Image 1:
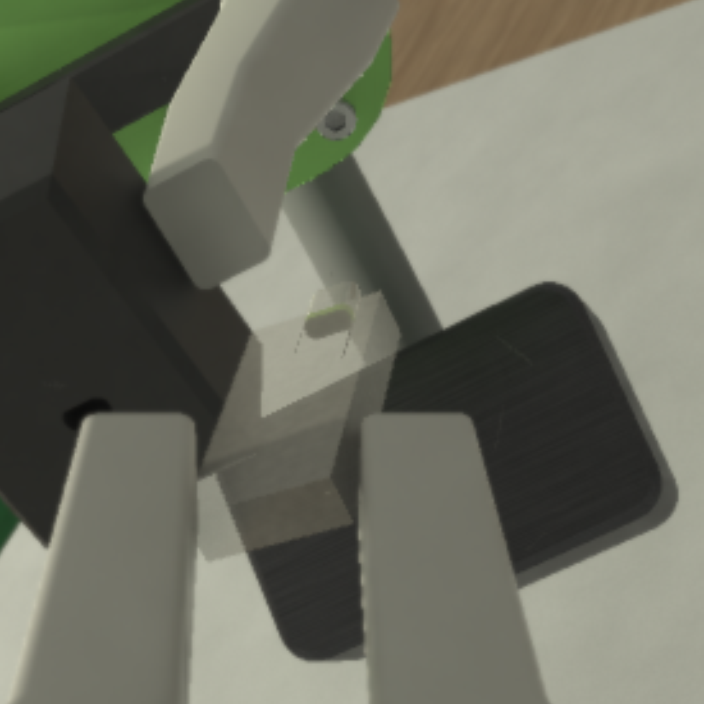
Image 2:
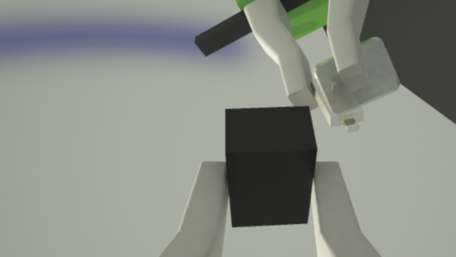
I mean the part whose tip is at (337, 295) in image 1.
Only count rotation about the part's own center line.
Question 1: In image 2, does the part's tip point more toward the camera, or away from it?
toward
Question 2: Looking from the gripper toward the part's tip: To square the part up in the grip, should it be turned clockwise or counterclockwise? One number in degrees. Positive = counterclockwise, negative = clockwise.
-25
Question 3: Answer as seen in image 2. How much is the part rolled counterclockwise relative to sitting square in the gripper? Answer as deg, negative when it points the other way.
-25
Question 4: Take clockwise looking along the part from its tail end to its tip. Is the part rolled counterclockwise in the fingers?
yes
